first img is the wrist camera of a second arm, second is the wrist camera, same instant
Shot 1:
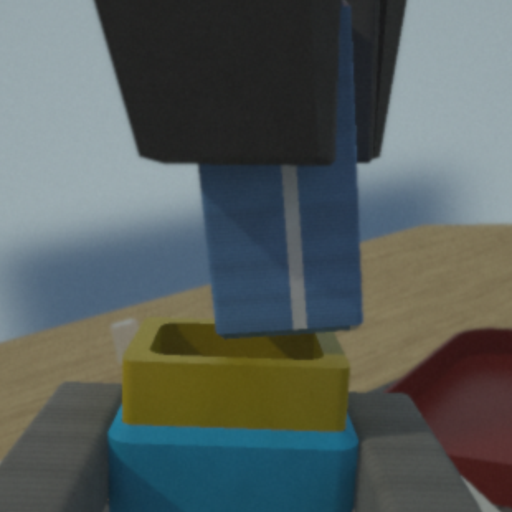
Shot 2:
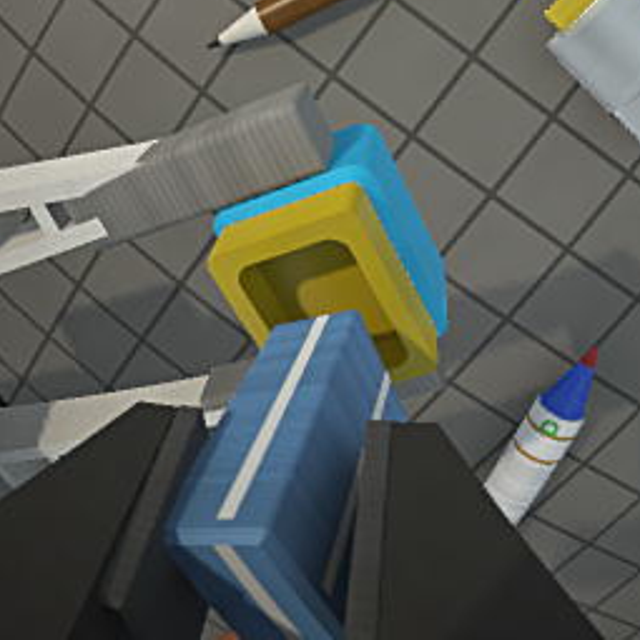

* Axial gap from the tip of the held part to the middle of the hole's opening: 3 mm
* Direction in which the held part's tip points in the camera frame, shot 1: [0.09, 0.95, 0.29]
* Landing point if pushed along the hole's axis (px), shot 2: (344, 357)
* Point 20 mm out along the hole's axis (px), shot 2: (300, 442)
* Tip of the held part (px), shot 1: (289, 321)
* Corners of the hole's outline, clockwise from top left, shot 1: (162, 321), (313, 327), (326, 360), (146, 354)
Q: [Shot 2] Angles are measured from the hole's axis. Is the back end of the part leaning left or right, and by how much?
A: Left, 8°
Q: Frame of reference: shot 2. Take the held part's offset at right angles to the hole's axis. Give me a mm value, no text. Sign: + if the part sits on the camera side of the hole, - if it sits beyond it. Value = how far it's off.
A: -5
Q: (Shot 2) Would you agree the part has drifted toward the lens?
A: No
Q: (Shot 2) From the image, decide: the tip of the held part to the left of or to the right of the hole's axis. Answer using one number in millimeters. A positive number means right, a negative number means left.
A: 3
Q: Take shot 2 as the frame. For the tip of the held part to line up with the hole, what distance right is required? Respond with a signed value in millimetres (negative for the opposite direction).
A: -3
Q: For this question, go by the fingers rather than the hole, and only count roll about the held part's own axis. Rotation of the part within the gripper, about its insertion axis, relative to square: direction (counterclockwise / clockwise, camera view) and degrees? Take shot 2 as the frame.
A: counterclockwise, 19°
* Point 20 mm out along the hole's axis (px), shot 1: (243, 171)
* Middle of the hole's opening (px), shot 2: (324, 319)
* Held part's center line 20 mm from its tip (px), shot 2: (298, 486)
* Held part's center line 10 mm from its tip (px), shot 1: (283, 240)
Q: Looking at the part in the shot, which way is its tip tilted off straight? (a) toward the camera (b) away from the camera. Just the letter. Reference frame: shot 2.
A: b
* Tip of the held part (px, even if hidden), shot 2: (342, 370)
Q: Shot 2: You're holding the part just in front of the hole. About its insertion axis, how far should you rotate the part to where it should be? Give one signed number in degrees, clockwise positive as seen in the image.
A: -3°
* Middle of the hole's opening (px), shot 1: (237, 339)
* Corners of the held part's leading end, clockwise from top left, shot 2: (283, 326), (355, 312), (401, 411), (331, 422)
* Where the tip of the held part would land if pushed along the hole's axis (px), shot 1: (288, 342)
